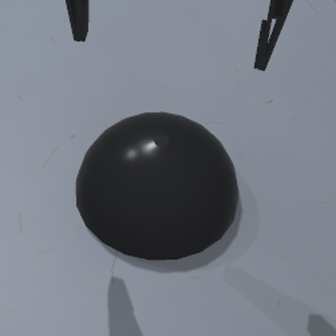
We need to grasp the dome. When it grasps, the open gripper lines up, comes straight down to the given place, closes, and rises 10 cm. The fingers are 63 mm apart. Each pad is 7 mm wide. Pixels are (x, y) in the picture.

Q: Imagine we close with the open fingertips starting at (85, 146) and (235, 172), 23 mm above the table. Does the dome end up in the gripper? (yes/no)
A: no
